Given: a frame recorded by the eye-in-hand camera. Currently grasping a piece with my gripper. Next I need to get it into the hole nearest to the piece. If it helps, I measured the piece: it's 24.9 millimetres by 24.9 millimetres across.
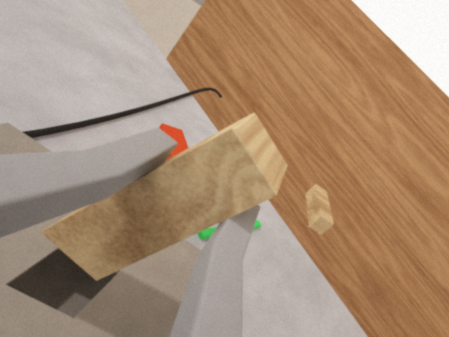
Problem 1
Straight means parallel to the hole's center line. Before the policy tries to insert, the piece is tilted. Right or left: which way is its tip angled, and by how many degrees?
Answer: Left, 18 degrees
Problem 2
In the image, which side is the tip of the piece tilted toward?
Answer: Left
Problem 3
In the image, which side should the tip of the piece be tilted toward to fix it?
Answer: Right
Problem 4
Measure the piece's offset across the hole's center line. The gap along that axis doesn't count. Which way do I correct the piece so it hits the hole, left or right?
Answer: right
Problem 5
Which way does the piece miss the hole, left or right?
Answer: left
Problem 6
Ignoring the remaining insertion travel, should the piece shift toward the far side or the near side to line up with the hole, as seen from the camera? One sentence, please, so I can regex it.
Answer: It should shift toward the near side.
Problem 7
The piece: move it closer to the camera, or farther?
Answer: Closer
